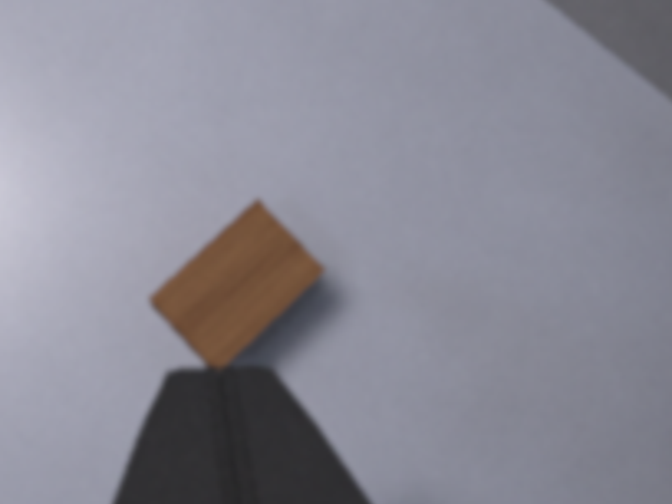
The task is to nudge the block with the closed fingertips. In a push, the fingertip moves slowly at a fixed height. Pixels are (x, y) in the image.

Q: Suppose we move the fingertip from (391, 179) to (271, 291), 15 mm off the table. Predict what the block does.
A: It slides, and turns clockwise by about 30° (seen from above).
